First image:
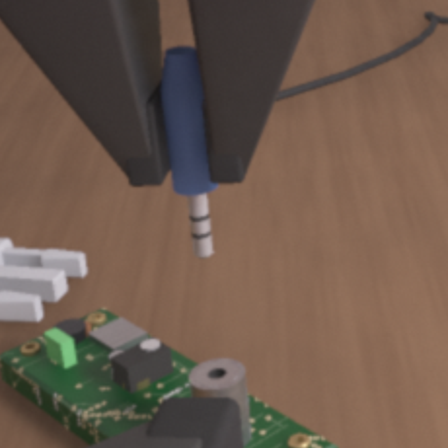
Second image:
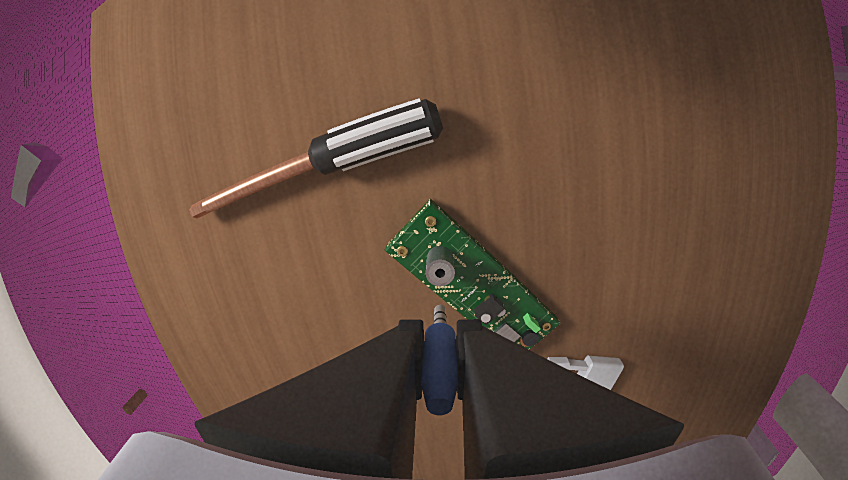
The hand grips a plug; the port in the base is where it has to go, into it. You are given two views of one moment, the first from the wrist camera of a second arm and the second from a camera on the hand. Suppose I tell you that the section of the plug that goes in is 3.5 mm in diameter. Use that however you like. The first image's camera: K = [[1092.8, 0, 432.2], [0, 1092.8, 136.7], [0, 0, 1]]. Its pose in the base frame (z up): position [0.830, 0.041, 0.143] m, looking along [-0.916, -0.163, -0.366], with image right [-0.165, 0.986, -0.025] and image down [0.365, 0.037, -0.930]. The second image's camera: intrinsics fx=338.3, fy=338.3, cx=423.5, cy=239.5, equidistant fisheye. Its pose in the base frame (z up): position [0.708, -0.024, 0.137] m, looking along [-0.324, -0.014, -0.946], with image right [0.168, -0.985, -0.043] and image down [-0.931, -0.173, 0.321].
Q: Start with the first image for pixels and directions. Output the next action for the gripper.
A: It's lined up and straight, so push it straight in.
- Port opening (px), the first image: (217, 373)
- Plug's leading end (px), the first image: (203, 255)
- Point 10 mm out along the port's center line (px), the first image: (212, 329)
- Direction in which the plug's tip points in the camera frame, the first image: [0.03, 0.93, 0.37]
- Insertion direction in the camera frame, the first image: [0.03, 0.93, 0.37]
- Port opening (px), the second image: (440, 273)
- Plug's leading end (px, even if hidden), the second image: (440, 308)
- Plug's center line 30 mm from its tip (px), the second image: (439, 375)
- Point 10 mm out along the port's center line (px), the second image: (440, 285)
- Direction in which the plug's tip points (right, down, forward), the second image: [0.04, -0.32, 0.95]
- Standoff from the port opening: 26.1 mm
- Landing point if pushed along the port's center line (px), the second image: (440, 273)
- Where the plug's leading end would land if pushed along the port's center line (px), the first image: (217, 373)
